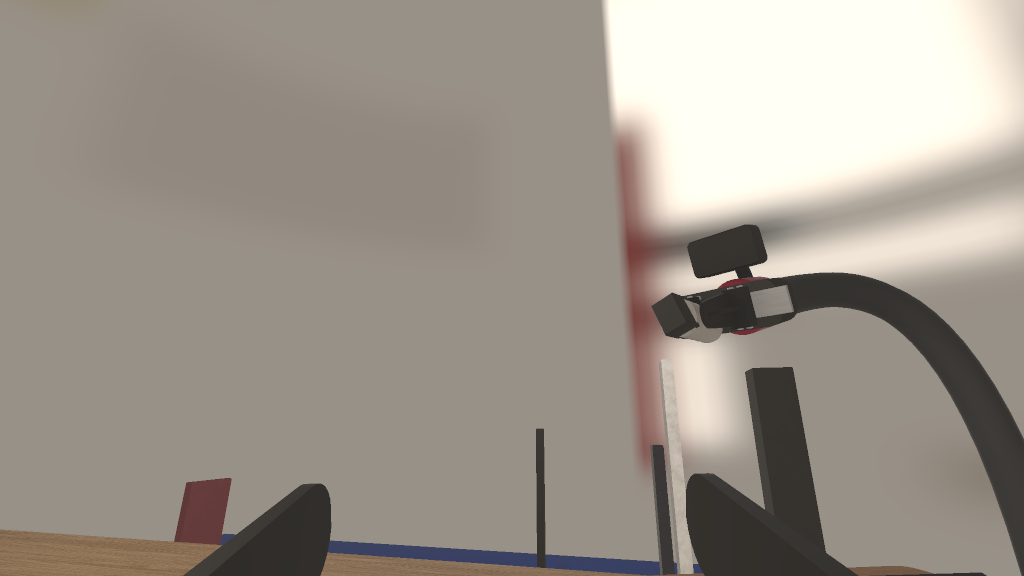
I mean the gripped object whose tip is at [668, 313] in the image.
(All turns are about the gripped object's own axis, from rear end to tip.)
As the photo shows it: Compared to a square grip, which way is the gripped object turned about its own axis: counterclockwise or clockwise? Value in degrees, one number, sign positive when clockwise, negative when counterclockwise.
-21
